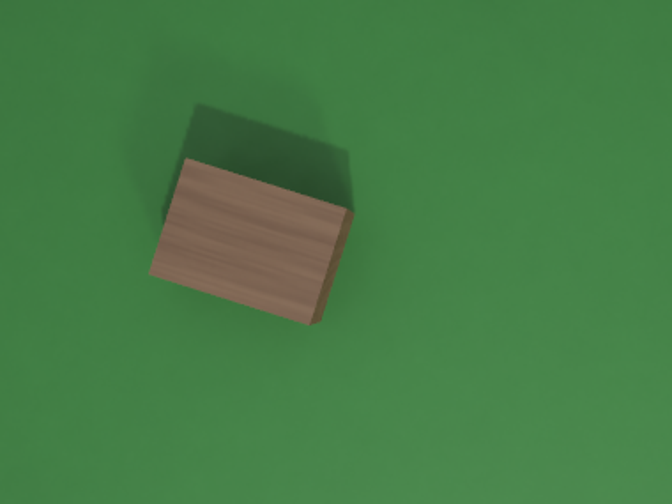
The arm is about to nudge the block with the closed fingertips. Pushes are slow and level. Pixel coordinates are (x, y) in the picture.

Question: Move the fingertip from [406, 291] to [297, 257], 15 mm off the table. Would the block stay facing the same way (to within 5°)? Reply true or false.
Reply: true
